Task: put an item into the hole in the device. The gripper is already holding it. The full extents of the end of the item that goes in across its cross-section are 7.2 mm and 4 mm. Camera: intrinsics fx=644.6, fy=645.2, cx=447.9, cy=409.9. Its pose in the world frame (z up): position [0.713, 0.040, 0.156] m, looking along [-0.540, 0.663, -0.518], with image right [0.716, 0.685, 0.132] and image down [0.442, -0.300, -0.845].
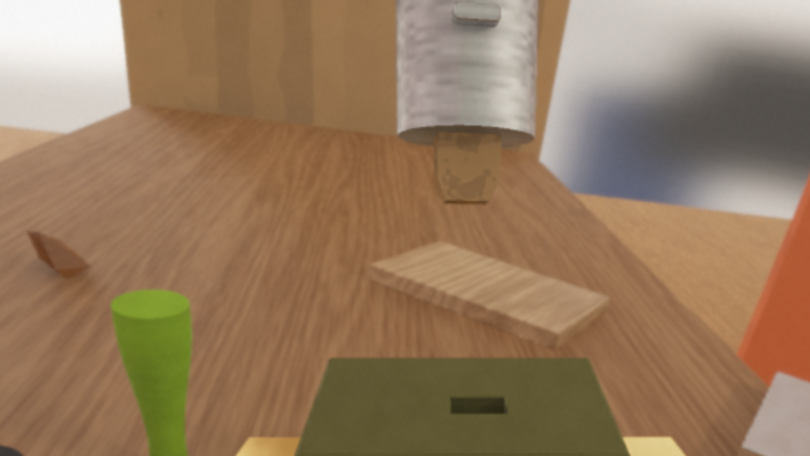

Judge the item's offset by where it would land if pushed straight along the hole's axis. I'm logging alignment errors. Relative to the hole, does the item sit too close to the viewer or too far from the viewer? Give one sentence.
It sits too close to the viewer.
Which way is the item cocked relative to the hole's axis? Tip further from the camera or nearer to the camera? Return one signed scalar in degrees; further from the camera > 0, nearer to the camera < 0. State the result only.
-21
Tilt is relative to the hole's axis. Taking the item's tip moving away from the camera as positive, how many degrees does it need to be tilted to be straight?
21°
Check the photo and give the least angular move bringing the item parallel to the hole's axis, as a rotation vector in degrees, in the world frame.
[15, 15, 3]
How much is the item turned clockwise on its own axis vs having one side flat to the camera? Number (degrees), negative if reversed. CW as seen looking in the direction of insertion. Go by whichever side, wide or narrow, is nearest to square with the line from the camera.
-9
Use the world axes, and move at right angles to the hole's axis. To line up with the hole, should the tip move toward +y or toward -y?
+y
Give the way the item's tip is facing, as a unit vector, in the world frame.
[0.35, -0.19, -0.92]
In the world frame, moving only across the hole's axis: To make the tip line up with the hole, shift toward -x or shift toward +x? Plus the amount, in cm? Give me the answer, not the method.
-x, 0.05 cm
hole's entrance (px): (478, 404)
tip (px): (466, 202)
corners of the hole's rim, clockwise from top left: (450, 396), (504, 396), (507, 412), (450, 412)
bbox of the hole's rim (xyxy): [450, 396, 507, 412]
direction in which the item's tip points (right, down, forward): [0.00, 0.99, 0.16]
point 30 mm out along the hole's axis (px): (483, 187)
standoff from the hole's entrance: 2.89 cm
